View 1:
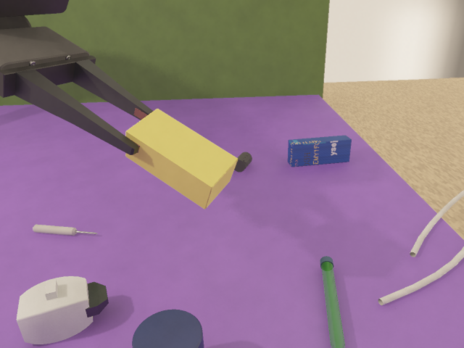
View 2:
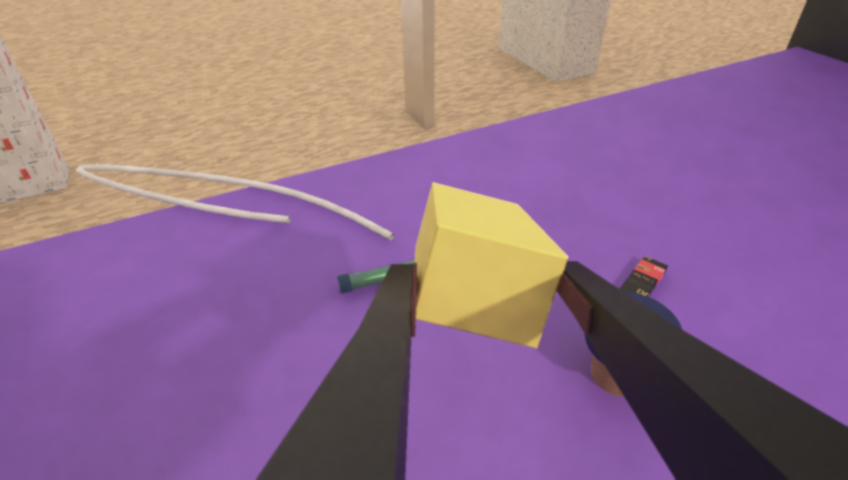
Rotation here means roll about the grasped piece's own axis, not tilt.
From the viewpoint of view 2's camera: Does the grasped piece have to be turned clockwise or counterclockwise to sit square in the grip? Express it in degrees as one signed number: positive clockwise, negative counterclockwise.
-16
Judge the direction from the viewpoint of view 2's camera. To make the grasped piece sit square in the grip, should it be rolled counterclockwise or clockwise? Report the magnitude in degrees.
Counterclockwise, 16°
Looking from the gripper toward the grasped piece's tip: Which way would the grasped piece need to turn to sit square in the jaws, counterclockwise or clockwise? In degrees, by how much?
Counterclockwise, 16°
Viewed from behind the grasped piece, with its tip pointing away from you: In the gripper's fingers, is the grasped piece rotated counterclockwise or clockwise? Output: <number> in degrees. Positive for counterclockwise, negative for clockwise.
-16
